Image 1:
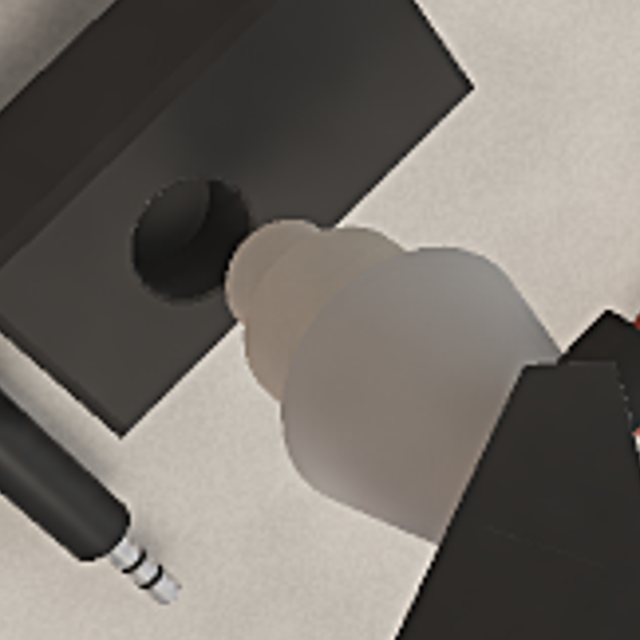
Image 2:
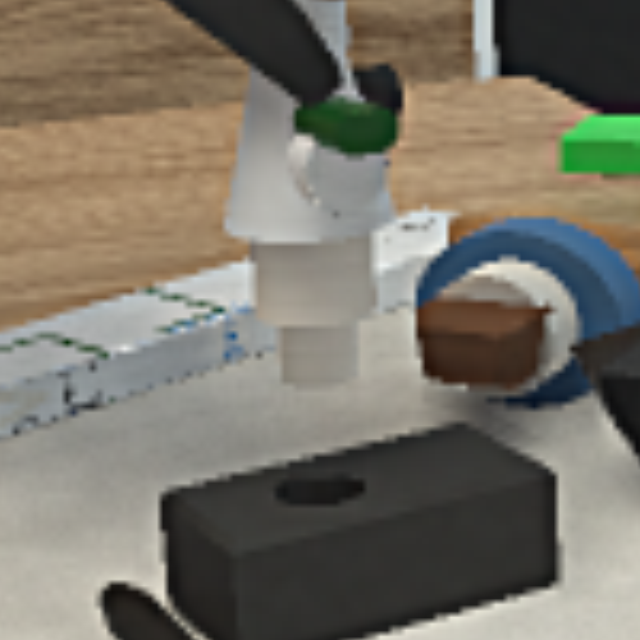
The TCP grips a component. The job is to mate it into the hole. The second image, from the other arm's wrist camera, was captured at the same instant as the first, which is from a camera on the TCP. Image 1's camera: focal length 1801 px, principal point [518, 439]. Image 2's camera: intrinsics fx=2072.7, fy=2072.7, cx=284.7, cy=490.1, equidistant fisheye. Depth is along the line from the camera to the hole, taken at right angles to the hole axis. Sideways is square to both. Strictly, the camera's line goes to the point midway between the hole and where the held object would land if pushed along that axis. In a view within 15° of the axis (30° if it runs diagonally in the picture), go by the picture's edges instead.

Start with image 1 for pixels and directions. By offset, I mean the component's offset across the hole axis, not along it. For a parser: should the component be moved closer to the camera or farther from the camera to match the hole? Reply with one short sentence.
It should be moved farther from the camera.
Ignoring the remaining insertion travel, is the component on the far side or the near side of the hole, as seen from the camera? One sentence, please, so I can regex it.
It is on the near side.
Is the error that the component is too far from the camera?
No
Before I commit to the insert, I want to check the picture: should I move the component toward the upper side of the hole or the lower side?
Move it toward the lower side in the picture.
